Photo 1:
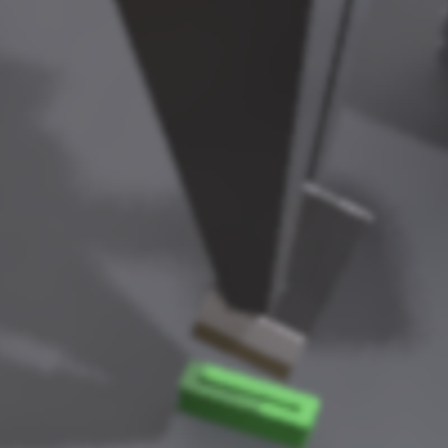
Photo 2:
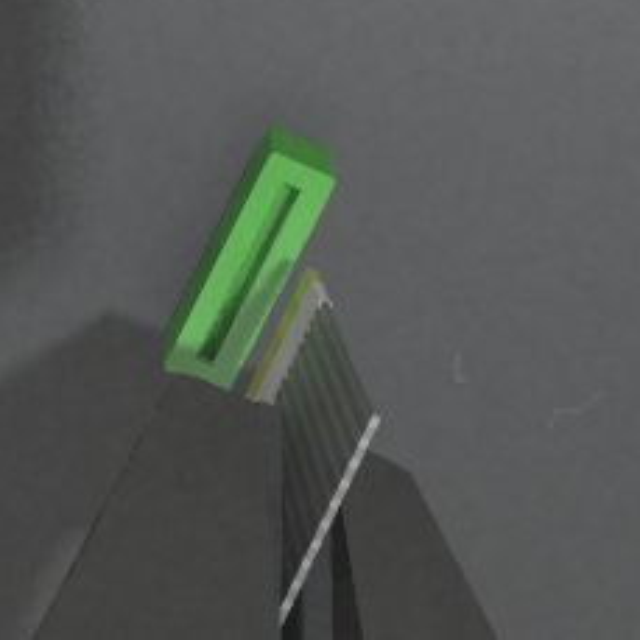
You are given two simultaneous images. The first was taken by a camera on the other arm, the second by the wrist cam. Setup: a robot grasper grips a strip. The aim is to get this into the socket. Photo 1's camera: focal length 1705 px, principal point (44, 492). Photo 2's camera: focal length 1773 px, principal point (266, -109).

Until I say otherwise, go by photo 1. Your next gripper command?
Swing the strip's tail end 12° left, pivoting on its leading end. Move the strip 2.6 mm right and 2.0 mm away from the camera. Then push it straight in.
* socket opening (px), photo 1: (249, 392)
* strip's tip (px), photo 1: (237, 357)
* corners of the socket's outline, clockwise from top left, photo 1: (200, 374), (301, 405), (299, 411), (197, 380)
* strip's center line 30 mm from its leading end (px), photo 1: (303, 221)
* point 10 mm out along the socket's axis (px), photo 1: (256, 349)
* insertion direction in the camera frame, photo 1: [-0.02, 0.63, 0.78]
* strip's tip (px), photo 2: (266, 363)
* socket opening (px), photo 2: (249, 275)
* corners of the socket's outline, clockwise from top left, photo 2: (285, 185), (300, 192), (213, 363), (198, 356)
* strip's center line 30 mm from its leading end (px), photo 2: (306, 505)
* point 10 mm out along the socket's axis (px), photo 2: (249, 331)
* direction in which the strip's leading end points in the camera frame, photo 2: [-0.08, -0.03, 1.00]
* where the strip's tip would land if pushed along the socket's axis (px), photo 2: (264, 308)
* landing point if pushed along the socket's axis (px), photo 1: (231, 399)
